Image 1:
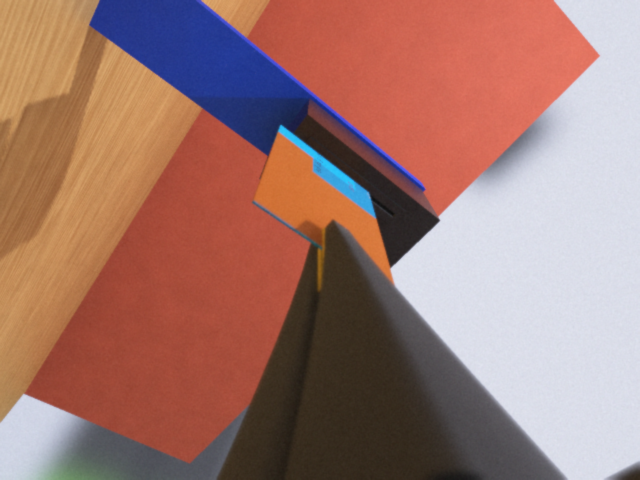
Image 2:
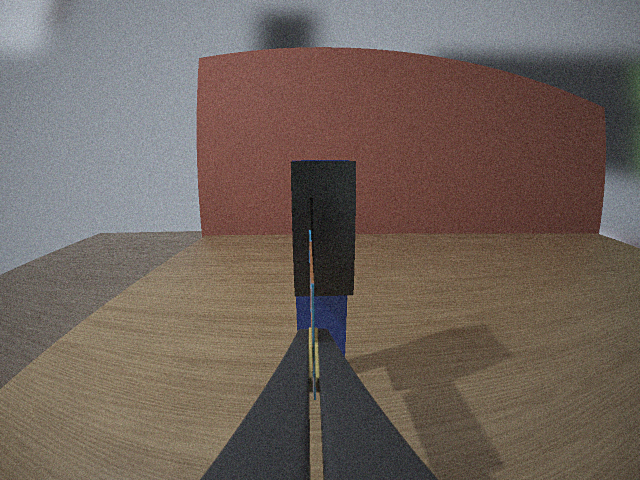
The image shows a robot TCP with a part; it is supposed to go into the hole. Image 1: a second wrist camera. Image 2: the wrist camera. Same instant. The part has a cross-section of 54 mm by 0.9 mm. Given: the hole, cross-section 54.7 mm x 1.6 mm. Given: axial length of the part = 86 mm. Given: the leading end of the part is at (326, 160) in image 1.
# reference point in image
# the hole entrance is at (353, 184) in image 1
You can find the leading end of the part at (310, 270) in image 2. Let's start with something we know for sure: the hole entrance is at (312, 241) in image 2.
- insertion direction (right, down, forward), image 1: [0.00, -0.49, 0.87]
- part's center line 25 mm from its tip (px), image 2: (311, 286)
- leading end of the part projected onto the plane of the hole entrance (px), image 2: (310, 270)
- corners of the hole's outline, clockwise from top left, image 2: (310, 199), (313, 199), (314, 280), (311, 280)
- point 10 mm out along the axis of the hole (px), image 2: (312, 245)
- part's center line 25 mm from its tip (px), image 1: (326, 179)

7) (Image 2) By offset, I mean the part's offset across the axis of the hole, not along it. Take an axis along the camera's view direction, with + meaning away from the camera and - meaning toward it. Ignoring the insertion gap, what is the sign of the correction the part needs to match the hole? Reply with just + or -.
-

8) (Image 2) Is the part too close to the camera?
No.

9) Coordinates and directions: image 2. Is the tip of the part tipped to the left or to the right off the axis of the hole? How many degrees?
0°
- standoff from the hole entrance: 1.5 mm
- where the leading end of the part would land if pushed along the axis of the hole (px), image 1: (326, 159)
